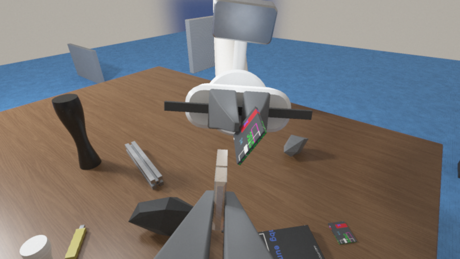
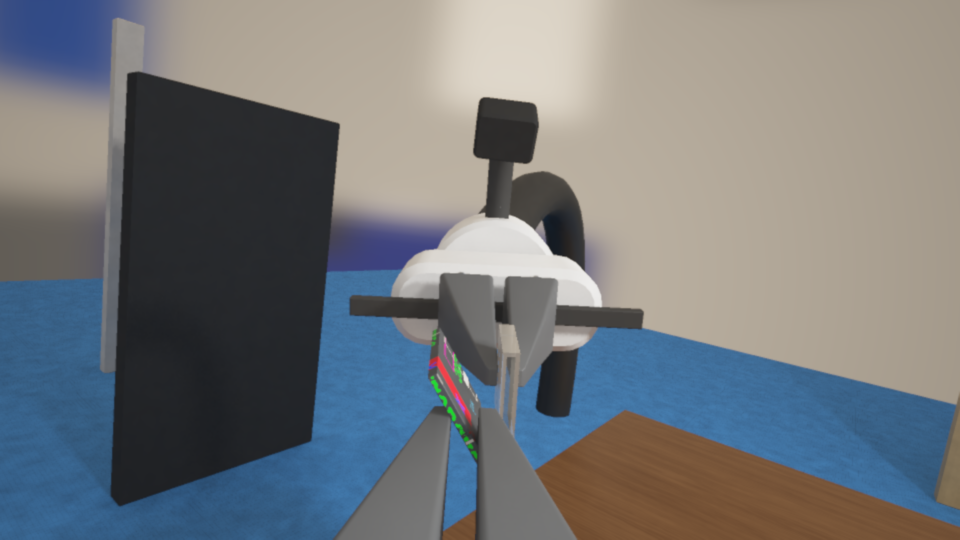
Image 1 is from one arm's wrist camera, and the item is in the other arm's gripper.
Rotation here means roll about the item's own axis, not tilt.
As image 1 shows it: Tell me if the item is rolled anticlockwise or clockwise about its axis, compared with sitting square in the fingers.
Clockwise
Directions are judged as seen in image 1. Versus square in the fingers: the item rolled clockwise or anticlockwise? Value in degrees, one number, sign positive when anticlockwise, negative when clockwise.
-30
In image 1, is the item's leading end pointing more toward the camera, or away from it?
Toward
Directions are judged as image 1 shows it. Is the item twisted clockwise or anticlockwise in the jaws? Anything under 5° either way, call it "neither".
Clockwise
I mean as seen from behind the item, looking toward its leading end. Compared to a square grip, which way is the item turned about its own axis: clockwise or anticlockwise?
Anticlockwise
